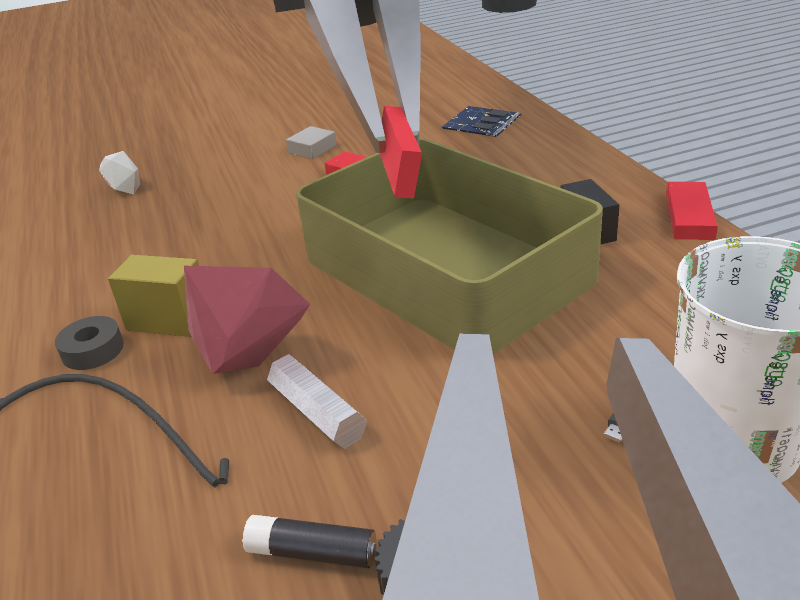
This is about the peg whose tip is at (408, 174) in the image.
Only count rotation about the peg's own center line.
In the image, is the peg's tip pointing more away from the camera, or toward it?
Toward

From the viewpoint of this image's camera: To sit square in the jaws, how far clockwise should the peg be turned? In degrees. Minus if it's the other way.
-15.0

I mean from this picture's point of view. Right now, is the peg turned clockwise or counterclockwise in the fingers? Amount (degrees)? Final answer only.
15.0° clockwise

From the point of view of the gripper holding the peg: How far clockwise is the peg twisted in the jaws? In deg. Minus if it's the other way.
-15.0
